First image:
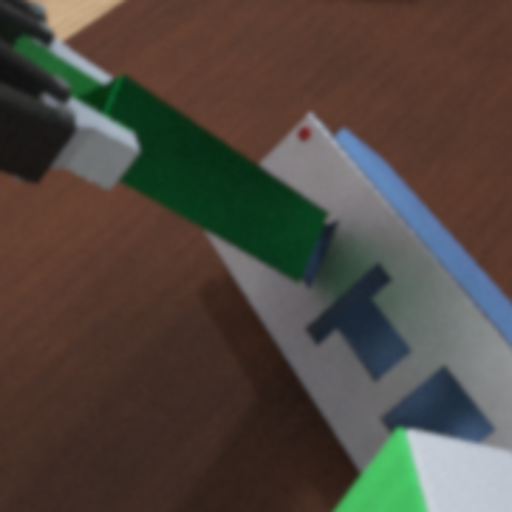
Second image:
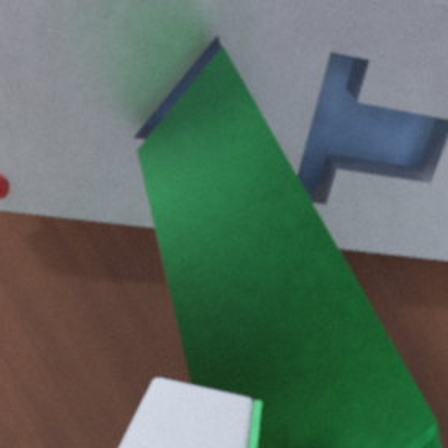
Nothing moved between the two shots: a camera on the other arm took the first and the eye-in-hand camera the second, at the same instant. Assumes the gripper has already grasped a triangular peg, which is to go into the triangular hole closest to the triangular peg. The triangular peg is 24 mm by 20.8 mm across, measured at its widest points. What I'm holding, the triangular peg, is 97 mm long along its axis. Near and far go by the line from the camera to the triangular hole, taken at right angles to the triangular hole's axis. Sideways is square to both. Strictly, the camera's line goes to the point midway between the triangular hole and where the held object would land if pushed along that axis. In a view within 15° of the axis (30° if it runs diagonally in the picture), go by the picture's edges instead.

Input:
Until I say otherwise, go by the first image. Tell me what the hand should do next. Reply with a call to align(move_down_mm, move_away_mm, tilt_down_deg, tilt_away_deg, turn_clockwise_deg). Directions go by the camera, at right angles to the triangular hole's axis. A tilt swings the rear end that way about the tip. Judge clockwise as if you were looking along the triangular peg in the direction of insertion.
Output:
align(0.0, -0.1, 0, 0, 0)
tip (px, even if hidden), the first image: (297, 244)
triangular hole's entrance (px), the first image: (307, 250)
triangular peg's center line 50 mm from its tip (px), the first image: (200, 184)
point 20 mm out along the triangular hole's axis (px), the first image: (271, 228)
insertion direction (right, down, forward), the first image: [0.69, 0.29, 0.66]
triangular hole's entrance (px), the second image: (203, 112)
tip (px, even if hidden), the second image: (207, 122)
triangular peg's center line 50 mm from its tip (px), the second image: (268, 266)
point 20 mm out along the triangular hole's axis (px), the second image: (222, 156)
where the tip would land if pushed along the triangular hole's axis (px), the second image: (203, 111)
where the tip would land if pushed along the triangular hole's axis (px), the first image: (307, 250)
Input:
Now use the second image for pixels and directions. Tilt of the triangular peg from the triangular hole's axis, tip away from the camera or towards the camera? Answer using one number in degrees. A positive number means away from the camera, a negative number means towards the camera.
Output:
0
